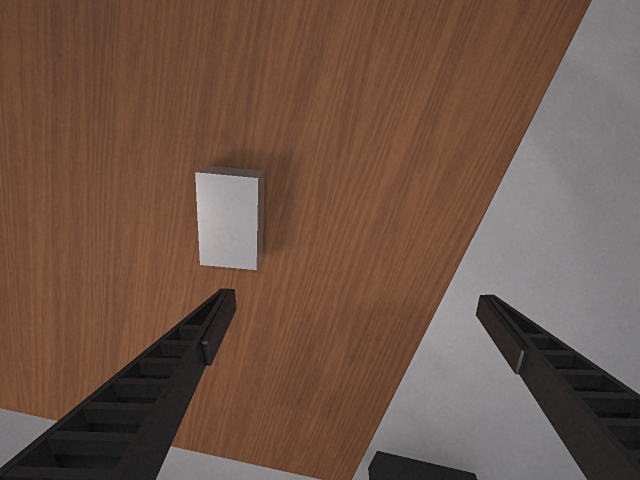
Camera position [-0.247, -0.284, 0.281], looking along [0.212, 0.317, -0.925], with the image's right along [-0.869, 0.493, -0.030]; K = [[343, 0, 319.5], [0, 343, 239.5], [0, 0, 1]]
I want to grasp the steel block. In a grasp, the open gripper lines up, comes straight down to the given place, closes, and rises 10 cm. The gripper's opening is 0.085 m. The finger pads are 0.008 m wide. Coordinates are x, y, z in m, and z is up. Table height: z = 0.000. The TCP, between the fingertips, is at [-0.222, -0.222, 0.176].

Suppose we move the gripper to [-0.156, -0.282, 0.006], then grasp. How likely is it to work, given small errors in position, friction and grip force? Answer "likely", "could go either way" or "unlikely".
unlikely
